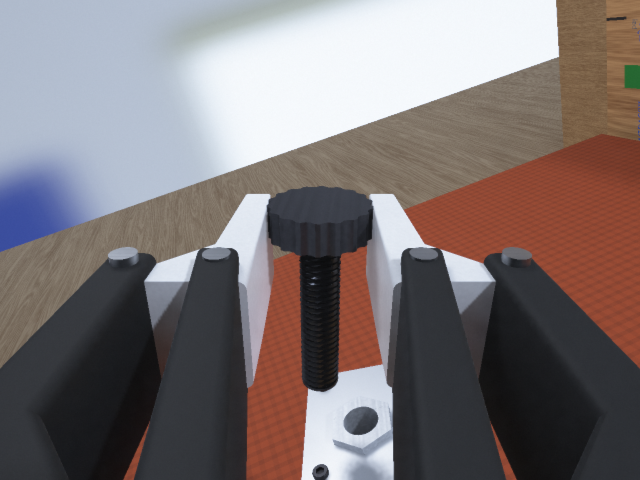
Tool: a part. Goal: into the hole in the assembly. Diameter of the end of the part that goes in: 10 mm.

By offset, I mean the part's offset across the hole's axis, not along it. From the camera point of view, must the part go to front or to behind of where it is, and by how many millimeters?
To behind, 1.5 mm

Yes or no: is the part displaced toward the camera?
Yes

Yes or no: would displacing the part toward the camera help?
No

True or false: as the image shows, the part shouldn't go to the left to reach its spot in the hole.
True

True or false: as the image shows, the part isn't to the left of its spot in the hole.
False

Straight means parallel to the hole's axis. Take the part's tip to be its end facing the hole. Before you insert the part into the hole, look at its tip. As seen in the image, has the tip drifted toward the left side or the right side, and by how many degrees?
The left side, 15 degrees

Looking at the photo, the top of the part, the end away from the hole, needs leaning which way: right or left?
left
